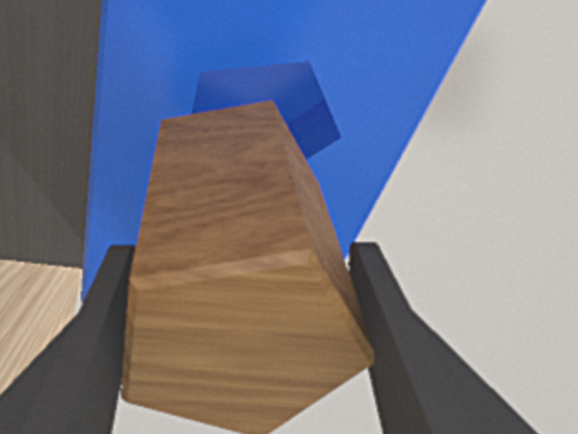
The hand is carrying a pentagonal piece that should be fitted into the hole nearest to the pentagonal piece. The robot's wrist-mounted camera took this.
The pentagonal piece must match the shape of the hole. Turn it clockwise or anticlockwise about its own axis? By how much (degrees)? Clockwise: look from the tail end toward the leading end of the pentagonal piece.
clockwise, 4°
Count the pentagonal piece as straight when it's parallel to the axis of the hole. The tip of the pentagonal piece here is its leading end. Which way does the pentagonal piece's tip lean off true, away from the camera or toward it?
Away
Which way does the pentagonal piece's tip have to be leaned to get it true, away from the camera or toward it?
Toward
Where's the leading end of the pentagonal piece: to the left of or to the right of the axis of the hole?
left
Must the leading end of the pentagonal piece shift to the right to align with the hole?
yes
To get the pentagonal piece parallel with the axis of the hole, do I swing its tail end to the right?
no
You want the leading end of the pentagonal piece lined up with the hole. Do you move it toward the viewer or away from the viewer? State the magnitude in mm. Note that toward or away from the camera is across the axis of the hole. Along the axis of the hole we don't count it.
away, 0.5 mm
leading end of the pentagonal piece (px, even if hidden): (230, 170)
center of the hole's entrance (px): (260, 124)
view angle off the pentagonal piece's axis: 35°
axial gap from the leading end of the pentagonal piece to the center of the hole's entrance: 16.7 mm
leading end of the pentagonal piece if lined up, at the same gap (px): (264, 170)
